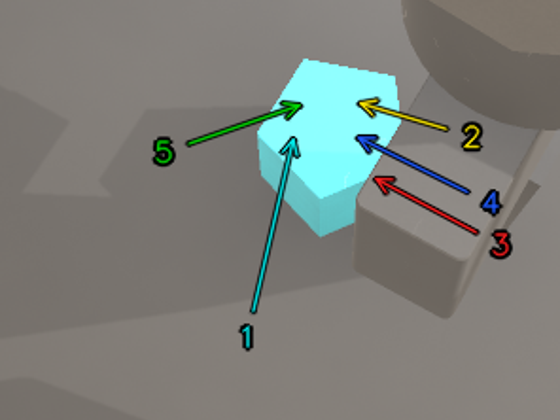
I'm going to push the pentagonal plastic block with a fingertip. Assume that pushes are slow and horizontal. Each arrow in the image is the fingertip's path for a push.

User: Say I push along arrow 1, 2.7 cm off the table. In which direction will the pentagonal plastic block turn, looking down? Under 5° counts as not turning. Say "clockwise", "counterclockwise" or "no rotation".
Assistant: clockwise
